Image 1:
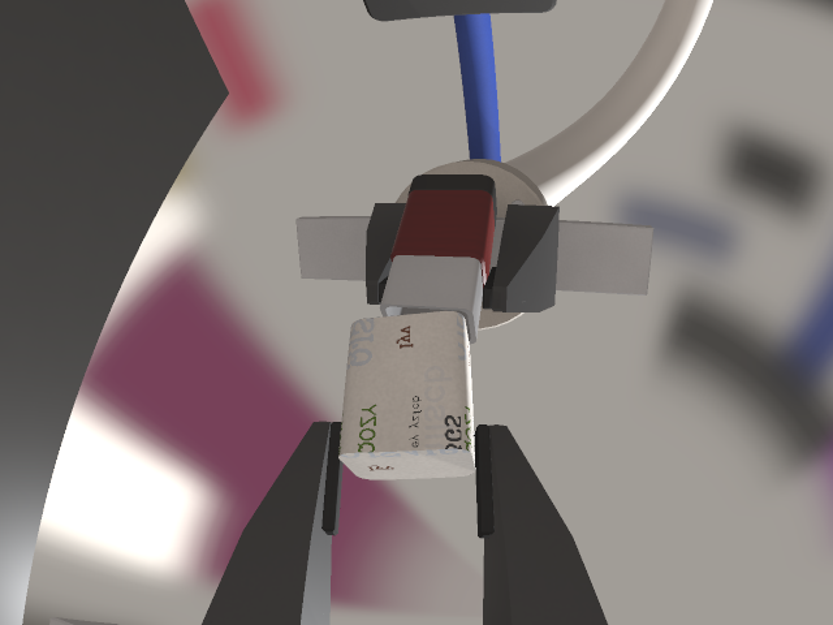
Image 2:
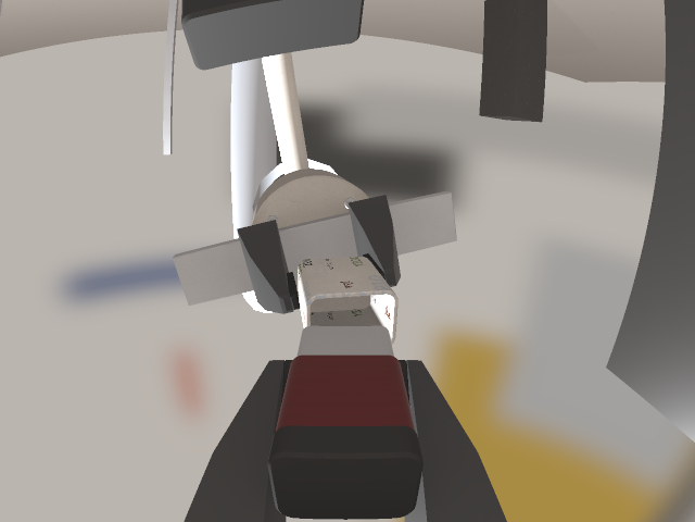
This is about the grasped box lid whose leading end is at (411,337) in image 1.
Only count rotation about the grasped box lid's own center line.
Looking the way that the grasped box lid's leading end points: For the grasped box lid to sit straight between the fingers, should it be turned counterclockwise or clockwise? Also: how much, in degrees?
clockwise, 11°

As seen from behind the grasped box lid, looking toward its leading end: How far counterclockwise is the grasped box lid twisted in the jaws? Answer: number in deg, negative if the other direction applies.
11

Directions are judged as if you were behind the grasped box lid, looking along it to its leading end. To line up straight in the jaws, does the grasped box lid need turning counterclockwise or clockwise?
clockwise

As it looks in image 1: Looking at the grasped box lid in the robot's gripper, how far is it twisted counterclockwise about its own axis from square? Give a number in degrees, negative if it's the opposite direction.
11
